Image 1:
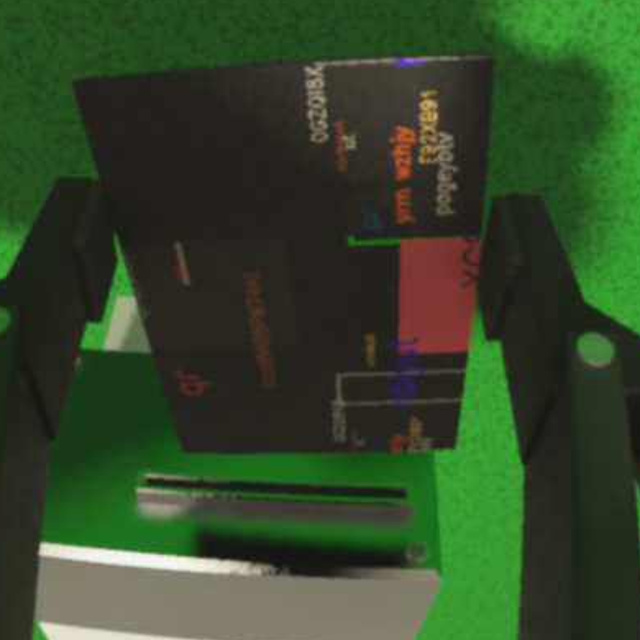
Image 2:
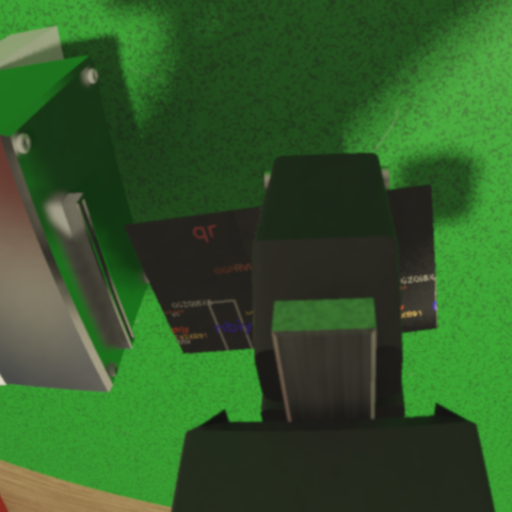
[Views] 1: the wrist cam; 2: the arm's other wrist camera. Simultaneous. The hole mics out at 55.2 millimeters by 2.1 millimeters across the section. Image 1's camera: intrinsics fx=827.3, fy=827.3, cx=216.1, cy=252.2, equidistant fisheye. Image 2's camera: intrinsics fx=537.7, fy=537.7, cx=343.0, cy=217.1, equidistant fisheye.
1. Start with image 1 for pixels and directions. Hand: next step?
Tilt the held part's tail end 6° right, pivoting on its leading end. Move the held part 8.0 mm left and 1.0 mm closer to the camera. Then slide it straight in.
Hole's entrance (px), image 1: (276, 488)
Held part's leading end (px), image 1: (318, 452)
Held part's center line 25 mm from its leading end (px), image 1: (311, 373)
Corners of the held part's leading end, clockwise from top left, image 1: (190, 450), (448, 446), (448, 450), (190, 454)
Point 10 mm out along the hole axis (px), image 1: (277, 463)
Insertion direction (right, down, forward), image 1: [0.04, 0.73, 0.68]
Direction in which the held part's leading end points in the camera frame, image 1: [0.14, 0.73, 0.67]
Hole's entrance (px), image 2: (108, 278)
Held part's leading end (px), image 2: (155, 295)
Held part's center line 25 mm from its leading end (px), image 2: (230, 288)
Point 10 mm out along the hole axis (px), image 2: (137, 278)
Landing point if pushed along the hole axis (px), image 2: (116, 295)
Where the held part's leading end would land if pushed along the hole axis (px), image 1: (314, 486)
